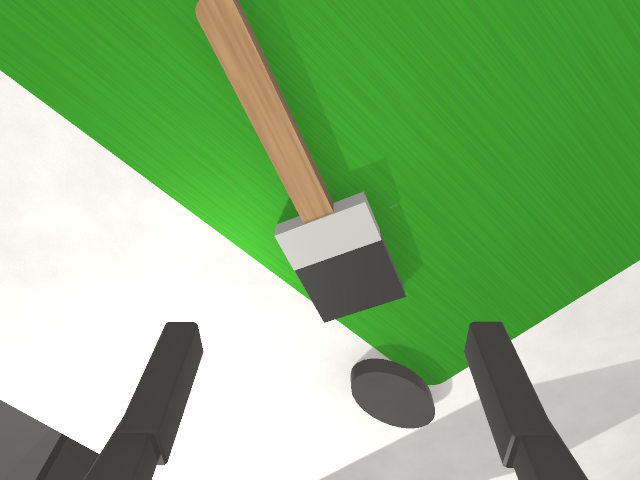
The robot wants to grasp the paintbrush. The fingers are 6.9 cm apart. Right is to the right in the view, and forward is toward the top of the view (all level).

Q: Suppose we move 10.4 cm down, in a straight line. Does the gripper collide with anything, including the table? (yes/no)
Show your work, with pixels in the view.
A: Path of the gripper's tip: (332, 337) to (331, 176)
Height above the table: 14.4 cm to 4.0 cm
Nothing is in the way.
Answer: no

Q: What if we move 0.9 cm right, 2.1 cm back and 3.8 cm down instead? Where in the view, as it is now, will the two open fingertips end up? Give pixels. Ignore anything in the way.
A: (260, 306) and (455, 306)

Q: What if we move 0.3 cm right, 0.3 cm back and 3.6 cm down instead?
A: (238, 267) and (446, 266)
